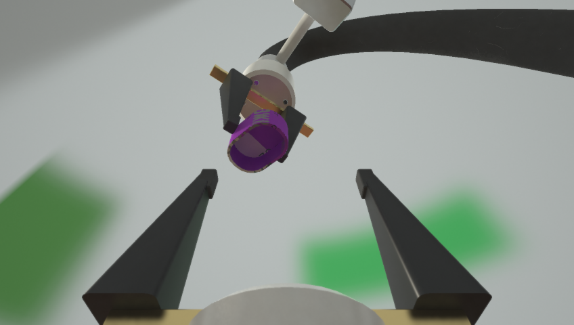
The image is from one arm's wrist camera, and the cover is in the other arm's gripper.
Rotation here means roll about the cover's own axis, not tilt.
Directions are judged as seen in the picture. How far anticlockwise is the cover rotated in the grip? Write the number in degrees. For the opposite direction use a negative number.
-15
